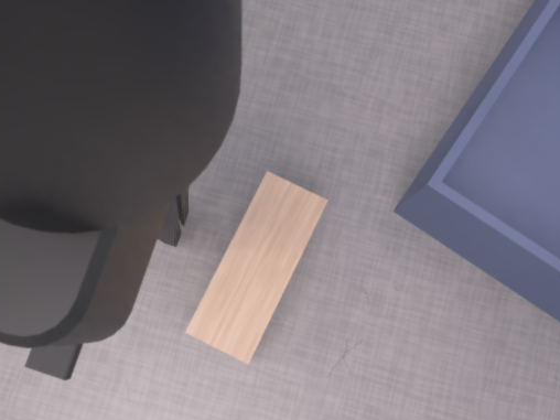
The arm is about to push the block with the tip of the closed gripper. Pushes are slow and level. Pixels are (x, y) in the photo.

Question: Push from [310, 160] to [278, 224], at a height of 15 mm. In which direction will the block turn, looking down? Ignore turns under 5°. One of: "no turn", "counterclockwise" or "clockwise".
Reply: no turn
